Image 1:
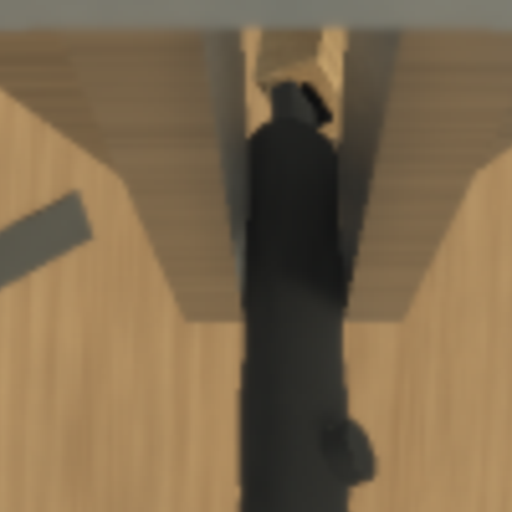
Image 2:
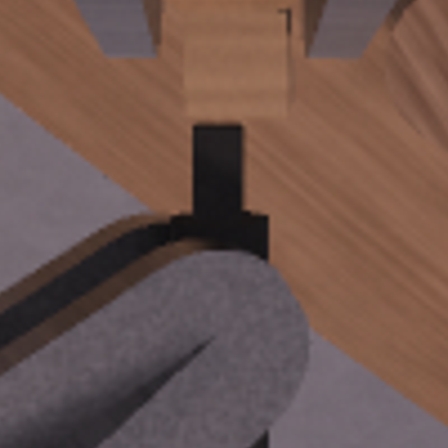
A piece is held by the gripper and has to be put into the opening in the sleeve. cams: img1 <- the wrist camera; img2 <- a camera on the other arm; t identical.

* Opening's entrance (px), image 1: (309, 105)
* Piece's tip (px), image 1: (293, 99)
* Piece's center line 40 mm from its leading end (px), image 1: (294, 453)
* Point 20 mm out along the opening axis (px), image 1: (291, 266)
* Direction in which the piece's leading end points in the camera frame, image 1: [-0.01, -0.70, 0.72]
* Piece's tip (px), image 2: (217, 125)
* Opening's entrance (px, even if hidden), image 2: (241, 111)
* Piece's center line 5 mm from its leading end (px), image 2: (218, 180)
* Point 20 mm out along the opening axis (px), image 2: (248, 319)
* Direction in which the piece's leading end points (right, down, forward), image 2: [-0.02, -1.00, -0.08]
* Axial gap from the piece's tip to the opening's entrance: 1.4 mm
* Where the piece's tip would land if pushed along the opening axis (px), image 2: (217, 110)
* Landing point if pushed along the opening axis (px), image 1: (294, 89)
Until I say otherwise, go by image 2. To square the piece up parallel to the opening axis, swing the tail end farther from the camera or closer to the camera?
Farther
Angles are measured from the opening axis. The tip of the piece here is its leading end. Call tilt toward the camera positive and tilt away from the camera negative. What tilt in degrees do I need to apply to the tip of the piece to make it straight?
+6°
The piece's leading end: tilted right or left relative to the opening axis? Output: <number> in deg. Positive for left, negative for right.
-1
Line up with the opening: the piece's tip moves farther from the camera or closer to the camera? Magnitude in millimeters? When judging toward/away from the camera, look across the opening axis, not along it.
Closer, 0.6 mm
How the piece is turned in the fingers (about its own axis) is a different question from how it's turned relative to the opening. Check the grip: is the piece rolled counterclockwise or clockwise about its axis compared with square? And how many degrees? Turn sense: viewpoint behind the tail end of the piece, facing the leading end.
Counterclockwise, 30°
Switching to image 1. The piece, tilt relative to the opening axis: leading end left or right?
Left
